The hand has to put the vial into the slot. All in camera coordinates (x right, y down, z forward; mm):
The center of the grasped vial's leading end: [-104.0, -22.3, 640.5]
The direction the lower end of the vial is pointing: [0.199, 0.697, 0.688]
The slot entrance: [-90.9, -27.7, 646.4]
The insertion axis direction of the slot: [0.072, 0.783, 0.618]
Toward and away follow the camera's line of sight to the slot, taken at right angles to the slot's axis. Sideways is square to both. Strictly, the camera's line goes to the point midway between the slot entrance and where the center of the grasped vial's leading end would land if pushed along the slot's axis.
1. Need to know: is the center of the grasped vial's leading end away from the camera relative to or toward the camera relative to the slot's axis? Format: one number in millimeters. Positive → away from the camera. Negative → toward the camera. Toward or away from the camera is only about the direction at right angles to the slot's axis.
-5
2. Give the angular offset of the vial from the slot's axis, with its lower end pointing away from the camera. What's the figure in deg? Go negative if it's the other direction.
4
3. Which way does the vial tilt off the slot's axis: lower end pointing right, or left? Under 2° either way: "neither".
Right
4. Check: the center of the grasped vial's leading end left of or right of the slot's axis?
Left
